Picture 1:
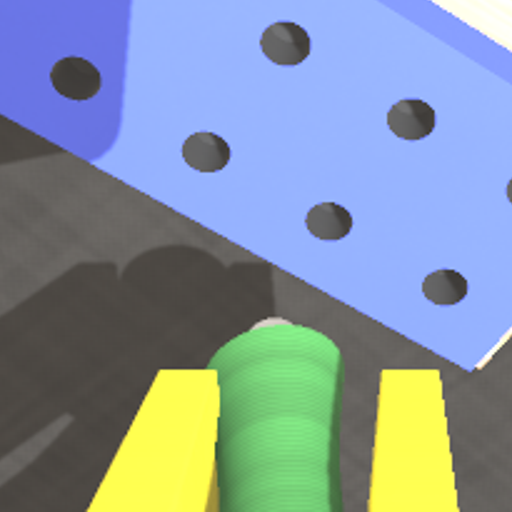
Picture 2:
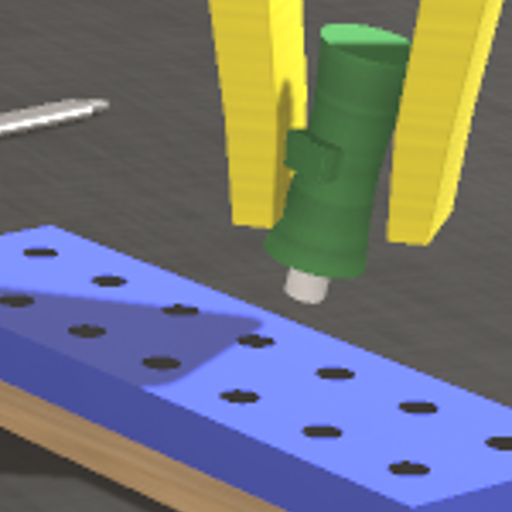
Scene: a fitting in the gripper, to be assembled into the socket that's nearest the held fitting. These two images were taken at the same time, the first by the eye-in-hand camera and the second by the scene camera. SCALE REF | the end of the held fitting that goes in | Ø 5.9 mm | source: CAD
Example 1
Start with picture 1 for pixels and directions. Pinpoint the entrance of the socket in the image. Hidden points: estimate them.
[329, 221]

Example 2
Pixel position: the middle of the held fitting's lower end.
[272, 337]

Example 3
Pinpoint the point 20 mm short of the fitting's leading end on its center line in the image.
[280, 491]

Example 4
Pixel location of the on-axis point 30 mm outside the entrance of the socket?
[294, 404]

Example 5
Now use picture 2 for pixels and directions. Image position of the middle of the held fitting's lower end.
[304, 294]

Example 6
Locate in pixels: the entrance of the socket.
[322, 431]

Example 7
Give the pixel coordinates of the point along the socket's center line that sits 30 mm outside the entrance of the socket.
[334, 235]

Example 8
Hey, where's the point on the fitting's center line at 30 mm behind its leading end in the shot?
[357, 102]

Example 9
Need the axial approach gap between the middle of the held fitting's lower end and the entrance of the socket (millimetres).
20.7 mm

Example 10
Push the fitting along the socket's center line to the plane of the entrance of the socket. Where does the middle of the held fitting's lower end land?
[296, 428]

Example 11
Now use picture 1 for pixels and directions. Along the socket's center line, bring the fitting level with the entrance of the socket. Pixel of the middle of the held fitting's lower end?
[298, 221]

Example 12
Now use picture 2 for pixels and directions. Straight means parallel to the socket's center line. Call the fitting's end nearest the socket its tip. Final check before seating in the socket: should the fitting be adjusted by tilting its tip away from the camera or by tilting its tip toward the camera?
It should be adjusted by tilting its tip 4° toward the camera.

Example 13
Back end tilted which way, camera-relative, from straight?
Toward the camera.

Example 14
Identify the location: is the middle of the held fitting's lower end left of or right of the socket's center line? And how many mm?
Left, 3.8 mm

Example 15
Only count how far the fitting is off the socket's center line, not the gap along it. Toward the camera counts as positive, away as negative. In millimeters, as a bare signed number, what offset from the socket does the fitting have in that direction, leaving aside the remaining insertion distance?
-0.9

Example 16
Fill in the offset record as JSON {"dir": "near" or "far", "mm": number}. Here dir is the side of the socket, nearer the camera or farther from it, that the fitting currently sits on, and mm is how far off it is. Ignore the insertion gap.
{"dir": "far", "mm": 0.9}

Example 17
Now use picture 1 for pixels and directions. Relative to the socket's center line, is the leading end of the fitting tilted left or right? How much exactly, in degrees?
Left, 12 deg
